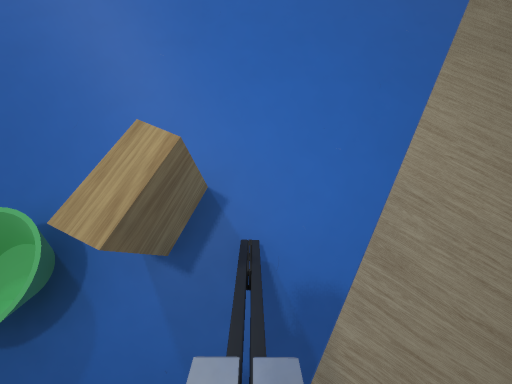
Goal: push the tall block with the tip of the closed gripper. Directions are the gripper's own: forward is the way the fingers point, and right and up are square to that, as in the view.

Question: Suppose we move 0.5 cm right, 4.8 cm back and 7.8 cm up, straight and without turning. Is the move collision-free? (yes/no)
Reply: yes
